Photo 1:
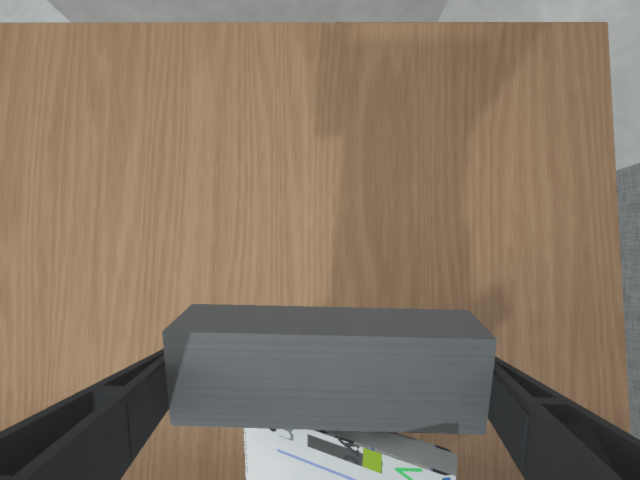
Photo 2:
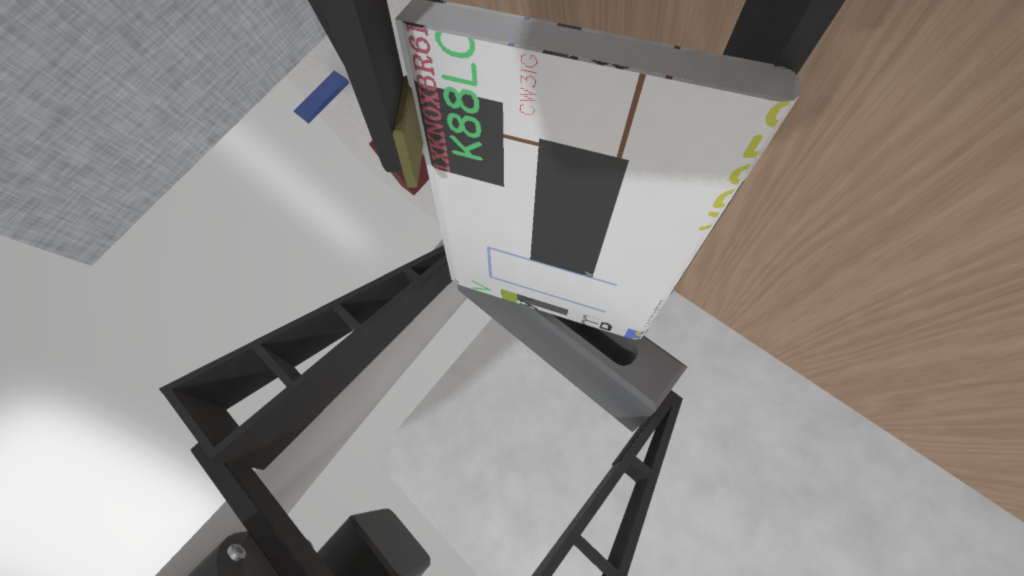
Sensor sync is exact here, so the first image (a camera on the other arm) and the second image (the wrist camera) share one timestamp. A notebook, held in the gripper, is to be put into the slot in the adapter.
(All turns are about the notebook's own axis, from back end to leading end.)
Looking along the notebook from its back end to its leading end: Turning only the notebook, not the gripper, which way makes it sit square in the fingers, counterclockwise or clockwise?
counterclockwise
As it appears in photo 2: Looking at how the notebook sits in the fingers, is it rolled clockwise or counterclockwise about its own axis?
clockwise
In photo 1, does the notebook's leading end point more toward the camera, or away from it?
toward
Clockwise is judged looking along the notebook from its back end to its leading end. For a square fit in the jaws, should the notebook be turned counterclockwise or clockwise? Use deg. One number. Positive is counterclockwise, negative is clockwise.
20
